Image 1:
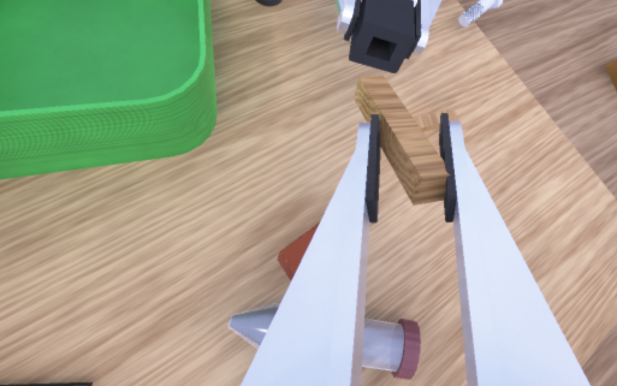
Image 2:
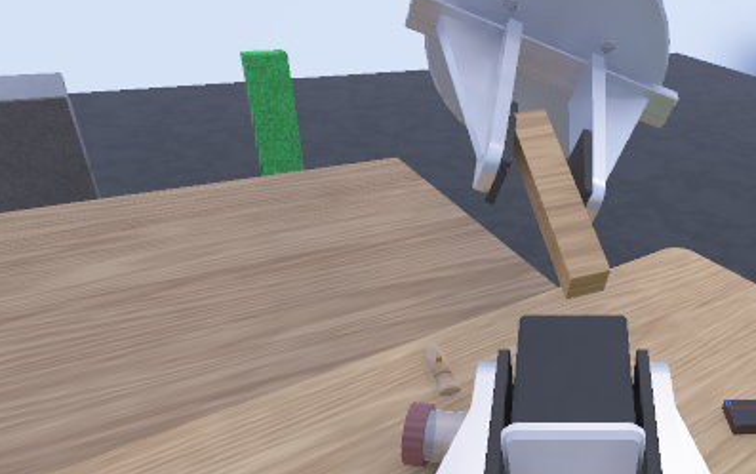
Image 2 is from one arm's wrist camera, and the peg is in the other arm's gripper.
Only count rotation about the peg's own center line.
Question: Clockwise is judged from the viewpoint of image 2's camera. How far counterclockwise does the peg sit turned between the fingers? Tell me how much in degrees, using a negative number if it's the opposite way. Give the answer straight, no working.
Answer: +17
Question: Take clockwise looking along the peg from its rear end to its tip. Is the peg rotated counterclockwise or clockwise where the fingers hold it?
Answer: Clockwise
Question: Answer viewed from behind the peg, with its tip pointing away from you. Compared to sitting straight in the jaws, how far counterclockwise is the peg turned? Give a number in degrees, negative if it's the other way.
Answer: -17
